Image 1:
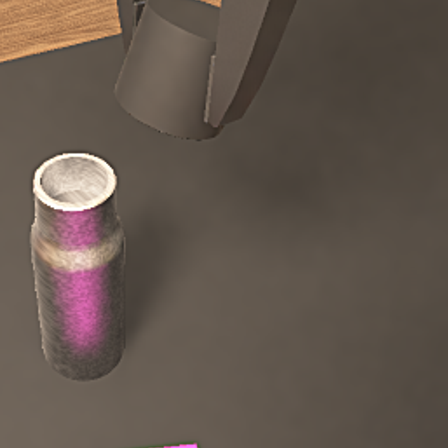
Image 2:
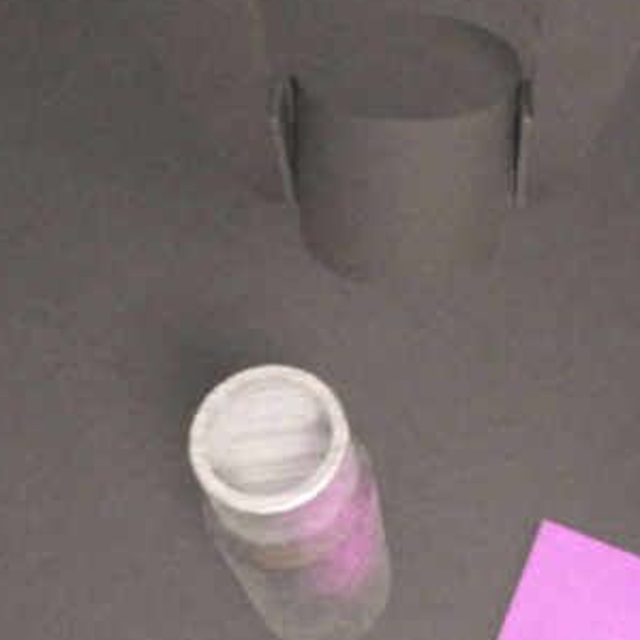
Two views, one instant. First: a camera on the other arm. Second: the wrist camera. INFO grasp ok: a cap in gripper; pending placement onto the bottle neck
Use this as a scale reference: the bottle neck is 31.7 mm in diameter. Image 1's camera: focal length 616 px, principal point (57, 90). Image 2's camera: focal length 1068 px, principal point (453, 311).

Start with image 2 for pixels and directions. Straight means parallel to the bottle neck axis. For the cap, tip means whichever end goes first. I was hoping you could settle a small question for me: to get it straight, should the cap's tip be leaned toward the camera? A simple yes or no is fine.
No
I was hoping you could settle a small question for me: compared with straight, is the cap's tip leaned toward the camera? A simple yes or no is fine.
Yes
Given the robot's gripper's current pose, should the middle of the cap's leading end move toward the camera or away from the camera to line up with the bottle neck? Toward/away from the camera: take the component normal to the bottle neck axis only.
Toward
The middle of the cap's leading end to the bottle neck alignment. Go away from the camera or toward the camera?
Toward
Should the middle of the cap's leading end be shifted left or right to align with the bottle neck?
Left
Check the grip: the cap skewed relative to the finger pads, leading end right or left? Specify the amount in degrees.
3.1 deg left
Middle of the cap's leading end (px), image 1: (167, 107)
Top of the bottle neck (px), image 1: (74, 179)
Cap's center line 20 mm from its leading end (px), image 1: (191, 52)
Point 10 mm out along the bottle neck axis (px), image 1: (73, 159)
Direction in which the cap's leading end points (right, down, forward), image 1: [-0.27, 0.85, 0.45]
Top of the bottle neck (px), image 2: (267, 434)
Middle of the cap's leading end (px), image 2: (402, 225)
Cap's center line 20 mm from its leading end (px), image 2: (405, 125)
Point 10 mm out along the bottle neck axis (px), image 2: (259, 413)
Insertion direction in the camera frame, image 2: [0.00, 0.50, 0.87]
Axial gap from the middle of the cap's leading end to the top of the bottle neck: 43.0 mm
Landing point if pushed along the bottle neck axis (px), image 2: (411, 342)
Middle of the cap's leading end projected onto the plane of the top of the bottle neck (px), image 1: (162, 205)
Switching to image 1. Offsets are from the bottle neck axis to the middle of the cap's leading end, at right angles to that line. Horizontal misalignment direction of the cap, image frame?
right
